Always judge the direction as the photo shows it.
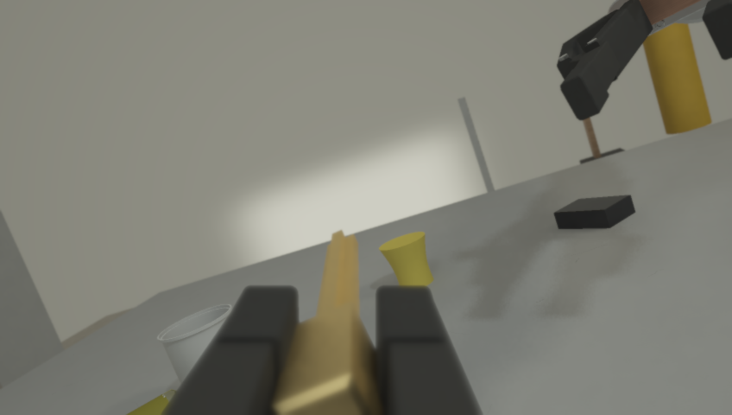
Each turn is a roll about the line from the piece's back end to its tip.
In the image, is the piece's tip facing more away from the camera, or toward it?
Away
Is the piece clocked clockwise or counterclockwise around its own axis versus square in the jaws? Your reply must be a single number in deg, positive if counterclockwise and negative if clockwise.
+24
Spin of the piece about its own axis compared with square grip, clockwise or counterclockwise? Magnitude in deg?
24° counterclockwise
